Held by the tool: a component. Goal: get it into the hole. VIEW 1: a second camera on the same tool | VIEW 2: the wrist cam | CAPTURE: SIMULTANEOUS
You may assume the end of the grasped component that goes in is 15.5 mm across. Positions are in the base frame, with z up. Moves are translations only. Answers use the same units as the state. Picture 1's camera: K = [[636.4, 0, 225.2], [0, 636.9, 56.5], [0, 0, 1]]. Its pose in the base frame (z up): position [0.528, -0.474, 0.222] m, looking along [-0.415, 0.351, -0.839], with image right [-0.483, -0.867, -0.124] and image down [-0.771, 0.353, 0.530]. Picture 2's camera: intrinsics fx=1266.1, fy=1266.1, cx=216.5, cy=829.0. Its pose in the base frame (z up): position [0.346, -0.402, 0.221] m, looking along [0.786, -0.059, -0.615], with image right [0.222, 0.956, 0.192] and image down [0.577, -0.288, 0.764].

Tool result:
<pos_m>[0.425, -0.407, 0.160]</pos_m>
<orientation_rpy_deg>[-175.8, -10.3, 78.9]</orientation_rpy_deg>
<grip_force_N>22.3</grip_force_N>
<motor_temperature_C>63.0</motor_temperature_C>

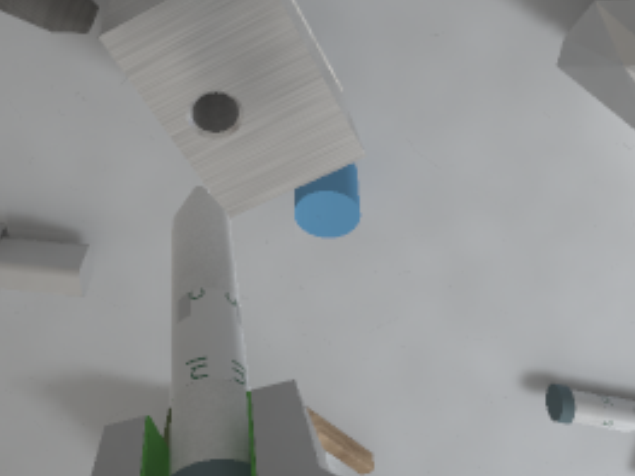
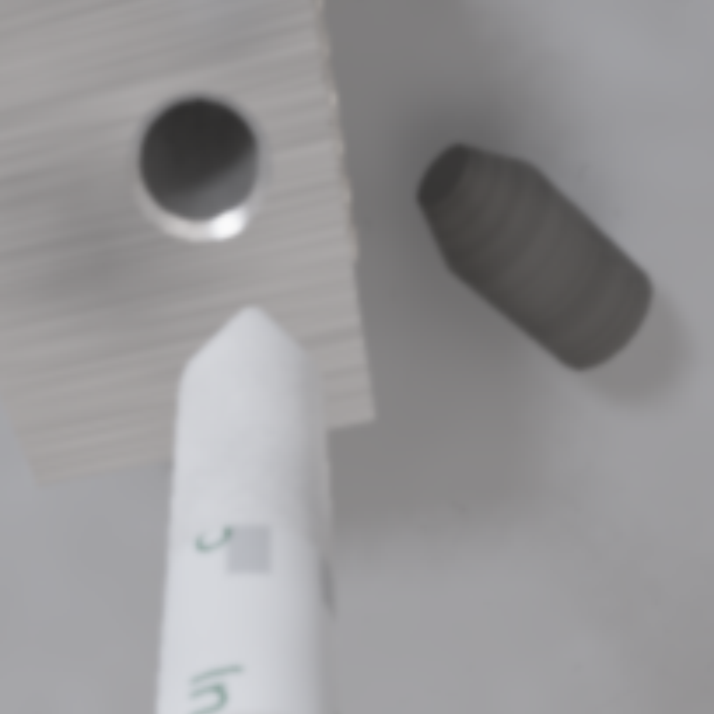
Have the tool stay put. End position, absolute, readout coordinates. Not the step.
[0.425, -0.407, 0.160]

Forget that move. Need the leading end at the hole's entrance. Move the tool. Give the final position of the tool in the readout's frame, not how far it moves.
[0.424, -0.406, 0.123]
